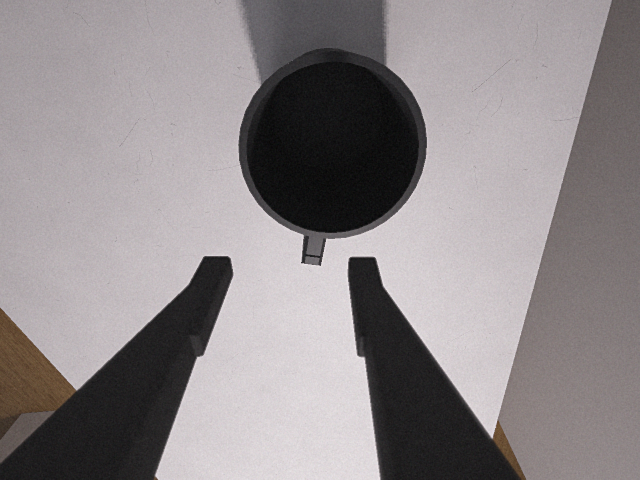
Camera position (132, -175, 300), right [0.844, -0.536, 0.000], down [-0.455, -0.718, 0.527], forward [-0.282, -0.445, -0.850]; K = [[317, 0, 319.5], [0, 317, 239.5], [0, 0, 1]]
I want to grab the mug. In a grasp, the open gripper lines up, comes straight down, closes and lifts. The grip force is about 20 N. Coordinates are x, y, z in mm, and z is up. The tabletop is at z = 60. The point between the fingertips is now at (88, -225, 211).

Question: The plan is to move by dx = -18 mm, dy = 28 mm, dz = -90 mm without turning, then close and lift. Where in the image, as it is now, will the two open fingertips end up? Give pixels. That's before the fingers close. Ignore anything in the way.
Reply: (212, 150) and (283, 151)

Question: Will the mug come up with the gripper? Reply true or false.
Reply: true

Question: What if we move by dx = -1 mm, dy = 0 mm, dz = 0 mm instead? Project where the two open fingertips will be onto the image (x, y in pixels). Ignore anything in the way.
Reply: (229, 267) and (344, 268)

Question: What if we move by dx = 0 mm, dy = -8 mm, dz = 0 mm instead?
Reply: (247, 281) and (358, 281)

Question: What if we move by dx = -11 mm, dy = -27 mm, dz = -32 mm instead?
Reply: (267, 274) and (350, 274)

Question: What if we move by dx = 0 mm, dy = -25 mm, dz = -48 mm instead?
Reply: (286, 243) and (365, 243)
